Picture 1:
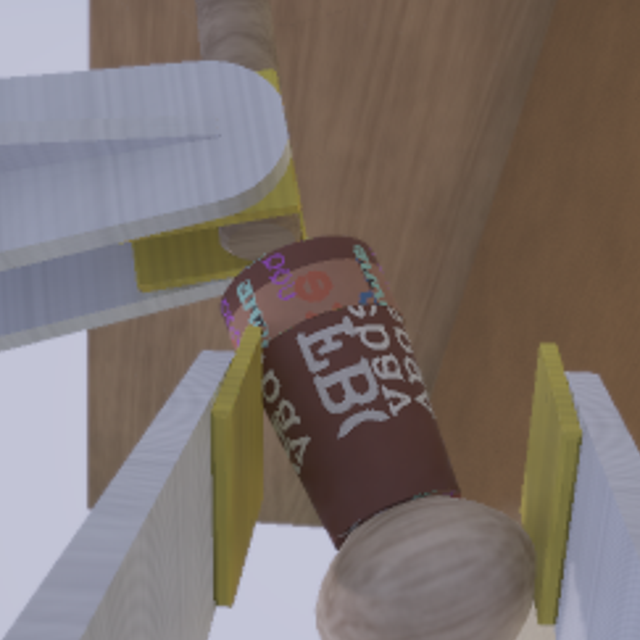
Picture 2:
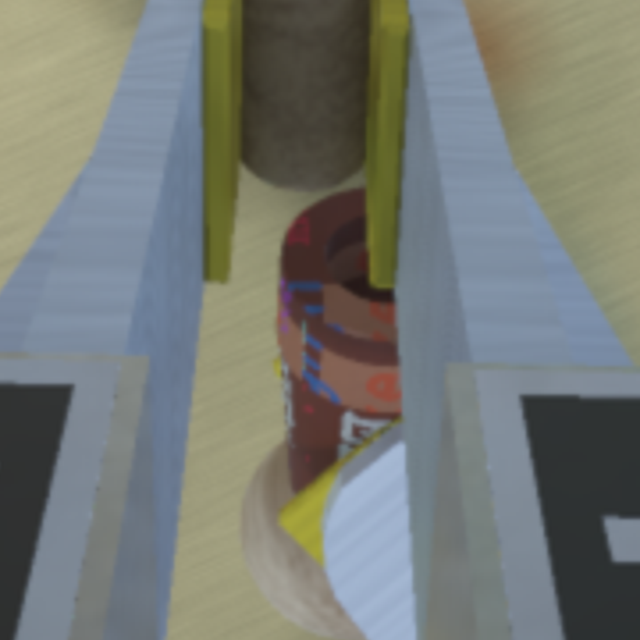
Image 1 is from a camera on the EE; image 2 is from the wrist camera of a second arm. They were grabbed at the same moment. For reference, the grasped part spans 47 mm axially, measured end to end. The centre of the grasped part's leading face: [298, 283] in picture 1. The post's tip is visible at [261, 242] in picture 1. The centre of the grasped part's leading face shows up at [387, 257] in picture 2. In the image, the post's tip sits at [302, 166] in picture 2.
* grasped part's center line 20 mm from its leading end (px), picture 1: [361, 435]
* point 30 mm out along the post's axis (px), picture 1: [287, 466]
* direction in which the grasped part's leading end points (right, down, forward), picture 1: [-0.38, -0.86, 0.33]
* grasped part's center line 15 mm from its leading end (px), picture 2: [374, 371]
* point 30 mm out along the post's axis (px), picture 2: [295, 462]
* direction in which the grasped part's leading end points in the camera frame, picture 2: [0.06, -0.80, -0.60]
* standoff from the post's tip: 11 mm
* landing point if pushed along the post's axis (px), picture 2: [393, 145]
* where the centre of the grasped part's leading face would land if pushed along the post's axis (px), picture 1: [287, 203]
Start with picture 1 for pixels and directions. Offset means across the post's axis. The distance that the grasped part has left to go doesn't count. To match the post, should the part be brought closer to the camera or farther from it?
Farther
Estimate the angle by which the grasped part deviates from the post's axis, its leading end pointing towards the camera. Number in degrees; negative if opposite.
+1
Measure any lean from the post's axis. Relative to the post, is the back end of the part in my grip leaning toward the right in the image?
Yes
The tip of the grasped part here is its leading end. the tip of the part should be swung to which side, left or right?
right
